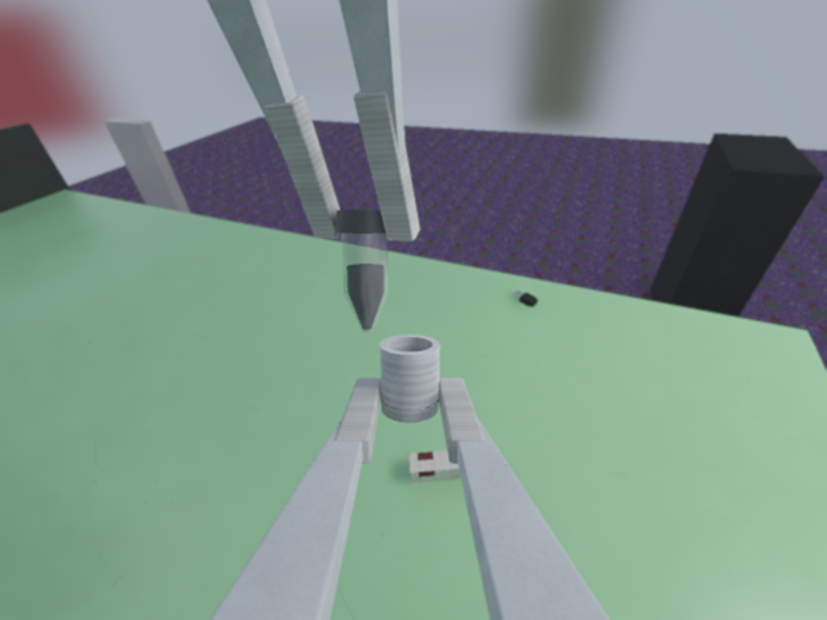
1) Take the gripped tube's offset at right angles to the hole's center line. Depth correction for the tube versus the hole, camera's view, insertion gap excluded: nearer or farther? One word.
nearer

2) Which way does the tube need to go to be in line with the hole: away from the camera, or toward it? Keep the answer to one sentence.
It needs to go toward the camera.

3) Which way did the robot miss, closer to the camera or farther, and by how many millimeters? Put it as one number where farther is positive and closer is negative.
+6.9 mm

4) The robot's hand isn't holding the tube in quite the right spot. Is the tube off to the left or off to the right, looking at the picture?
It's off to the left.
